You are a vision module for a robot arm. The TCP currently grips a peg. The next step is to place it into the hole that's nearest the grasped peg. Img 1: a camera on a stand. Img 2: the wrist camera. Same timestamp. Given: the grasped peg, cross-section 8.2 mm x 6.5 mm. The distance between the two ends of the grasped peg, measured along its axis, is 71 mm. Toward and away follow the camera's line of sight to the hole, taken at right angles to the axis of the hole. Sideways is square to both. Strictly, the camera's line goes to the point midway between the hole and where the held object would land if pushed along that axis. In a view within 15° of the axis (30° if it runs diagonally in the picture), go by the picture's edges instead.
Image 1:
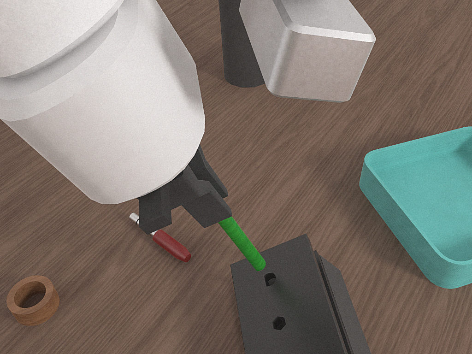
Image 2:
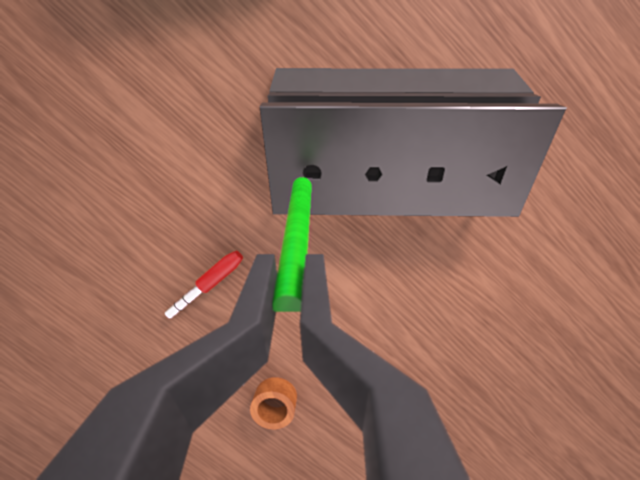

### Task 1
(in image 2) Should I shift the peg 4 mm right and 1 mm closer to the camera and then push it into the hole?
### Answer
Yes. It's already straight, so go ahead.
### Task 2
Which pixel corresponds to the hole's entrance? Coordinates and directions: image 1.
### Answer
(268,279)
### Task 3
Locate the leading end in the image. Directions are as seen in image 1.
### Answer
(259,264)
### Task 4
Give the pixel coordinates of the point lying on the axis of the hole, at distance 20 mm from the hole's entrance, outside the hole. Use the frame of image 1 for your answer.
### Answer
(255,262)
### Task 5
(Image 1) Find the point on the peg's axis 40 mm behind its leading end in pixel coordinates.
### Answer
(231,228)
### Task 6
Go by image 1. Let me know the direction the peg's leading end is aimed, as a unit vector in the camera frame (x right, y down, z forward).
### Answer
[0.40, 0.60, 0.69]
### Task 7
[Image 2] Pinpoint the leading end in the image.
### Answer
(302,185)
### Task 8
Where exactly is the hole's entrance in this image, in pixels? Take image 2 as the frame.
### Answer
(312,173)
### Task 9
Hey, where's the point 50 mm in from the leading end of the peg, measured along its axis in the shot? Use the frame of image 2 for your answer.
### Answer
(294,255)
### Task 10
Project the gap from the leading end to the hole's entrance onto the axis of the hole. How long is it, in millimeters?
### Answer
11 mm
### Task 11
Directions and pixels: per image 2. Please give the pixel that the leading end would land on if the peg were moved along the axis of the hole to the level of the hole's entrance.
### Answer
(304,174)
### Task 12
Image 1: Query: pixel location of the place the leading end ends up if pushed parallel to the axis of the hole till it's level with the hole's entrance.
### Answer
(266,274)
